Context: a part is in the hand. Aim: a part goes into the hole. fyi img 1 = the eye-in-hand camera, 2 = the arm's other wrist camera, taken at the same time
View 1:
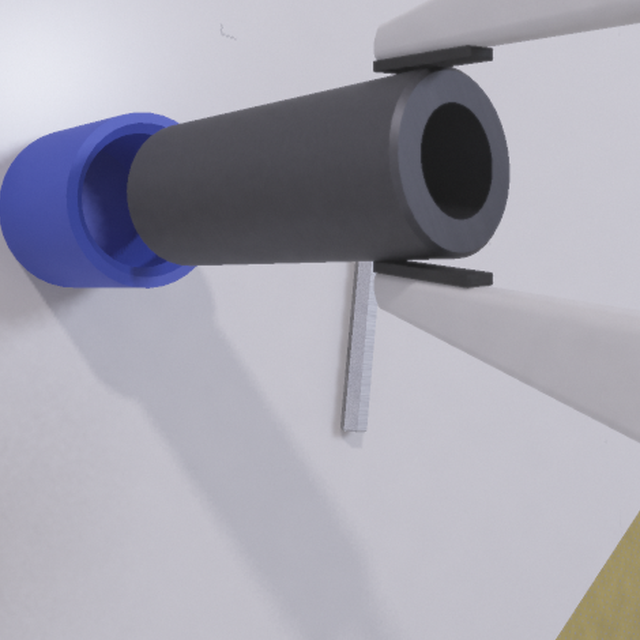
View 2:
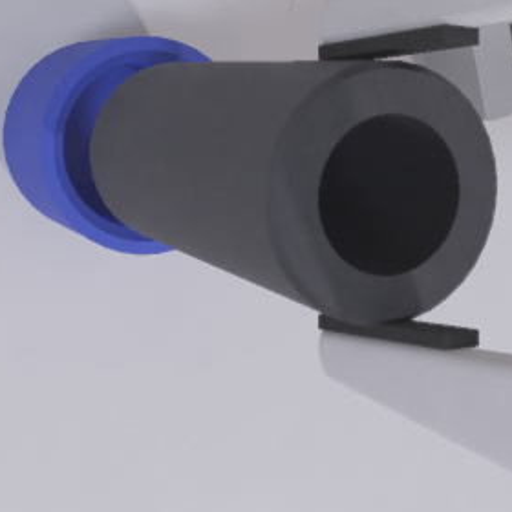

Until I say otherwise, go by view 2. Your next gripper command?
It's lined up and straight, so slide it straight in.
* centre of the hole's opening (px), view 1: [149, 199]
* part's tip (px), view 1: [190, 194]
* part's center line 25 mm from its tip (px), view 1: [272, 184]
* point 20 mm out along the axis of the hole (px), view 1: [206, 192]
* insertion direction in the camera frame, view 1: [-0.73, 0.09, 0.67]
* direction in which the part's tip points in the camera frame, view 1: [-0.73, 0.10, 0.68]
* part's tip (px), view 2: [178, 152]
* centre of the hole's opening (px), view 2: [149, 146]
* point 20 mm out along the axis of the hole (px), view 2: [189, 154]
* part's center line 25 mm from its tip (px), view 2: [238, 164]
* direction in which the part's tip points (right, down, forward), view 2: [-0.45, -0.10, 0.89]
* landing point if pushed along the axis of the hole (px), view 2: [149, 146]
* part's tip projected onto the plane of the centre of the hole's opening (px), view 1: [149, 199]
